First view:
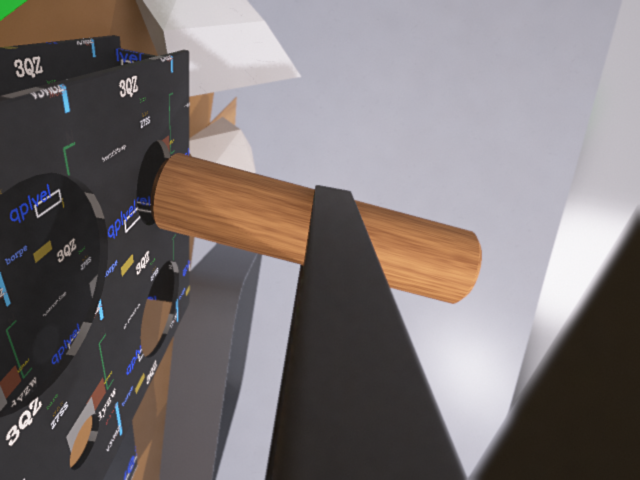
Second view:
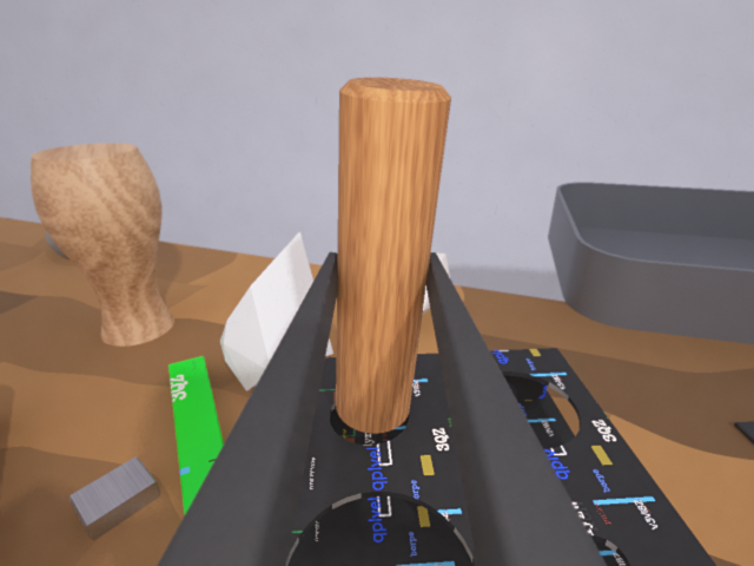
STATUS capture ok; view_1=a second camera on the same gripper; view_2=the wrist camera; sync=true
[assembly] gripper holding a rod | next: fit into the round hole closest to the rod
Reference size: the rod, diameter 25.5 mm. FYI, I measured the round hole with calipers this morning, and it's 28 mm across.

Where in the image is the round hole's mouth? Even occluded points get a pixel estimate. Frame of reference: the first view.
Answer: x=155, y=183

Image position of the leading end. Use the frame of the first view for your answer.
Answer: x=166, y=189

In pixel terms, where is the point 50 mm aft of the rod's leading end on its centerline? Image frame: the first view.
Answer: x=313, y=228

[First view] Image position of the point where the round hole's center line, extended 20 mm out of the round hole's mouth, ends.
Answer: x=217, y=194

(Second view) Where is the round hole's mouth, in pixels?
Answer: x=369, y=413

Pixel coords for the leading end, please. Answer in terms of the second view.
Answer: x=372, y=407

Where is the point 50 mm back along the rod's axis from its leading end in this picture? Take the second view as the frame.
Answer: x=381, y=284

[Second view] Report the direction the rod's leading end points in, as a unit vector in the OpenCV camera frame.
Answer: [-0.06, 0.85, 0.52]

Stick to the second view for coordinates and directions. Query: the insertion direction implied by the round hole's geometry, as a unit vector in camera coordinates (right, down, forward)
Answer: [0.00, 0.89, 0.46]

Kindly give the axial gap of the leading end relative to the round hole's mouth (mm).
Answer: 4 mm

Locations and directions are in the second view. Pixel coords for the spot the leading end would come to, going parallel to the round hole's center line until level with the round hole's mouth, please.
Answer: x=372, y=415

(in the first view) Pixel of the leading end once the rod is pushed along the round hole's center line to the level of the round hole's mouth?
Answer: x=155, y=187

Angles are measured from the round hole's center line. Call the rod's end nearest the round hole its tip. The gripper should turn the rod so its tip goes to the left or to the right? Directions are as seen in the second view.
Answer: So the tip goes to the right.

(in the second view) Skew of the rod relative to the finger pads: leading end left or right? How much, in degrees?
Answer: left, 3.5°

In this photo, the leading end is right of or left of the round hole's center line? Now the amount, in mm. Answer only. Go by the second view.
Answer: right, 1 mm

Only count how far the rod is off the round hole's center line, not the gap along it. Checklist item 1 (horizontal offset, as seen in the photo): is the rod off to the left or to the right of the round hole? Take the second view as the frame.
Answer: Right

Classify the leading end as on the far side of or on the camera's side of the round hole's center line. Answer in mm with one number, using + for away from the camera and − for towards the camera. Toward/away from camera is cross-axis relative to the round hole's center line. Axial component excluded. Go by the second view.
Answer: -1

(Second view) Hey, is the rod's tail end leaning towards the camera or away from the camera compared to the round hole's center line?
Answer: towards

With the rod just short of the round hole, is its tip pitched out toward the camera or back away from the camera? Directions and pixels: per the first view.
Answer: Back away from the camera

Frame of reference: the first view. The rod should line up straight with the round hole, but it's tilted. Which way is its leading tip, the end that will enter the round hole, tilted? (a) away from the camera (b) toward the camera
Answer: a

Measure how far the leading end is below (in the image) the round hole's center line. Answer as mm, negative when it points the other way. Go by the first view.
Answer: 1

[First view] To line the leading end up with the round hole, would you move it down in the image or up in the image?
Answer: up
